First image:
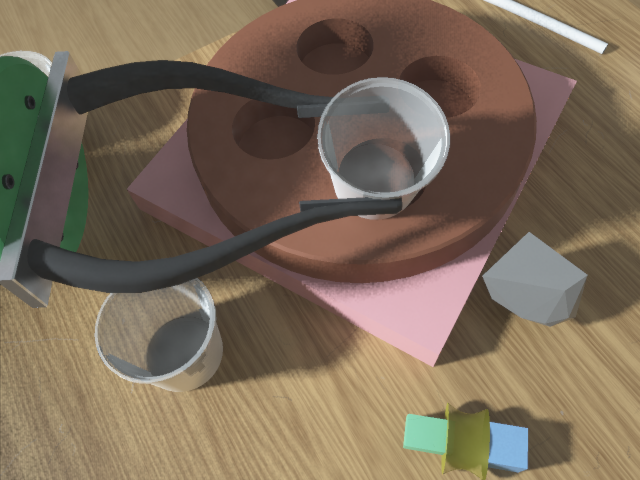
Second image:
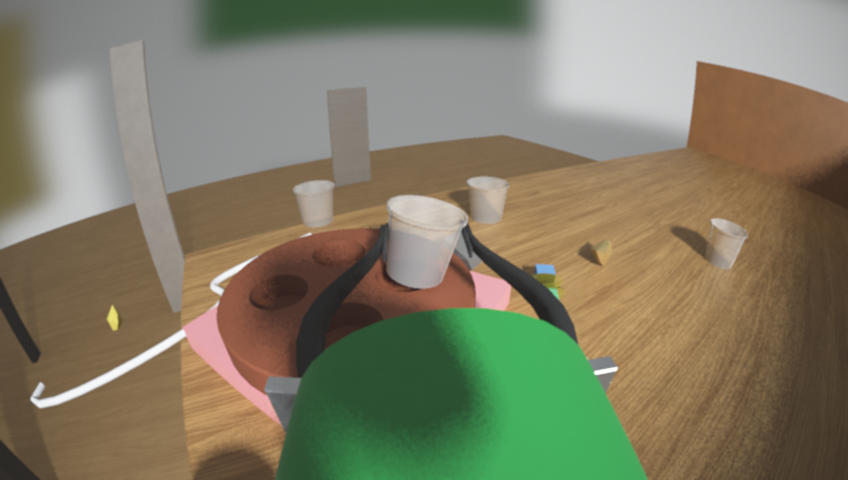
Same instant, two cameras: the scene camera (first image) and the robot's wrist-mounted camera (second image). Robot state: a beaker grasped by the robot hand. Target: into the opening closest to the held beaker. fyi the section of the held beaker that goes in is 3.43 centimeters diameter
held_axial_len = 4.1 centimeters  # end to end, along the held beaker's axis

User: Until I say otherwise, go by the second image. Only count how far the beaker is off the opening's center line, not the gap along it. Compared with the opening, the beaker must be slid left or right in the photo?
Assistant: Left
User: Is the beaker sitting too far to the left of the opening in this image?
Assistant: No
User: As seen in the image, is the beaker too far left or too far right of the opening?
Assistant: Too far right
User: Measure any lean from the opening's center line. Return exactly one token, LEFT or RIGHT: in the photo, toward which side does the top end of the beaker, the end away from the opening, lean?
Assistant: RIGHT
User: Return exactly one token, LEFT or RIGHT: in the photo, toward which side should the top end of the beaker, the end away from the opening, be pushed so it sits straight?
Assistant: LEFT
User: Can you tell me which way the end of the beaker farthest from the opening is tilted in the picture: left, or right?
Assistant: Right
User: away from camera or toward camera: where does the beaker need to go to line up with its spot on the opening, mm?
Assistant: away from camera, 4.0 mm
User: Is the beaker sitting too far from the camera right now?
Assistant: No
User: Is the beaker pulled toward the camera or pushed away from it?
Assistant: pulled
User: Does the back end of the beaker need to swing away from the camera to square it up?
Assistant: No
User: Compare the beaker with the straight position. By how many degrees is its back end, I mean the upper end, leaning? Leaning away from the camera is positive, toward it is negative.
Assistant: +2°
